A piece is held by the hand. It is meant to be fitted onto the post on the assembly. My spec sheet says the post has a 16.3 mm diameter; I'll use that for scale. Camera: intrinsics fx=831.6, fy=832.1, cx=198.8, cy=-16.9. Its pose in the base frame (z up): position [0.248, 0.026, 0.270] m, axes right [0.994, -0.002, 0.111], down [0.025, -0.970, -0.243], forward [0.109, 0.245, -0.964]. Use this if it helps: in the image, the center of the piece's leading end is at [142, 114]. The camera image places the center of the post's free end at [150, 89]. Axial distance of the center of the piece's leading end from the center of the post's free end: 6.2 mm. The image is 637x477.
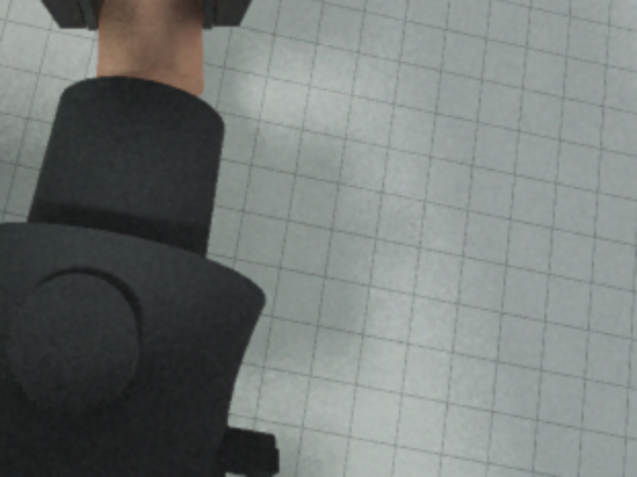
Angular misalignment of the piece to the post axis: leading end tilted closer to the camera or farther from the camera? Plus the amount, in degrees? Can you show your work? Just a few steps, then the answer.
If it were straight, the piece would be seen about 72° from end-on
It's seen about 67° from end-on
Its back end leans 72 - 67 = 5° closer to the camera, so its leading end points farther from the camera
=> 5° farther
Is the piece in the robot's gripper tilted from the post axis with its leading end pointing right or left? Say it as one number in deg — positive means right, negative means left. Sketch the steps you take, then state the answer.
Leading end at [142, 114]
30 mm back along its center line: [95, 341]
If it were straight, that would be at [141, 347]
The difference has a component of 45.4 px left
At about 8.21 px/mm, that's 45.4 / 8.21 = 5.5 mm
Its back end leans asin(5.5 / 30) = 11° that way, so its leading end points right
=> +11
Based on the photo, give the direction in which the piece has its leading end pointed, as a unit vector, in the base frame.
[0.19, 0.93, -0.31]
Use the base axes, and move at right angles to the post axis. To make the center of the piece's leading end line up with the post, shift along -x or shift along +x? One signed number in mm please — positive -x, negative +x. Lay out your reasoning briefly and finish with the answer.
Move right ≈ 1.2 mm, along [1.00, 0.01, 0.05]
Move farther from the camera ≈ 6.7 mm, along [0.05, -0.22, -0.97]
x: 1.2 × 1.0 + 6.7 × 0.05 = 1.5 mm
=> -1.5
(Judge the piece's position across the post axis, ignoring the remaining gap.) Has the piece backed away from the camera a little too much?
No
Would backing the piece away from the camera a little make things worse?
No
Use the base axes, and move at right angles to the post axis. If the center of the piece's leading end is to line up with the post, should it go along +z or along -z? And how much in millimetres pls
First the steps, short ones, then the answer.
Move right ≈ 1.2 mm, along [1.00, 0.01, 0.05]
Move farther from the camera ≈ 6.7 mm, along [0.05, -0.22, -0.97]
z: 1.2 × 0.05 + 6.7 × -0.97 = -6.4 mm
=> 6.4 mm -z
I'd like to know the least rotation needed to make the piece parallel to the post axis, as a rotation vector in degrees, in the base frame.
[5, 2, 11]
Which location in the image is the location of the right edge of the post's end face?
[204, 89]
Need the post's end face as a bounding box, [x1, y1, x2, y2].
[96, 69, 204, 106]
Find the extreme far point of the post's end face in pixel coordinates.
[150, 106]
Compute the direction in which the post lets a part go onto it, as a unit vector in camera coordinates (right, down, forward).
[-0.03, -0.89, 0.45]
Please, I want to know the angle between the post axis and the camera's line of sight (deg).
70
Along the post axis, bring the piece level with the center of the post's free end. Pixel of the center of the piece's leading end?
[142, 73]
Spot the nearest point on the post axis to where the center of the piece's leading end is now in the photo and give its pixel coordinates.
[150, 128]
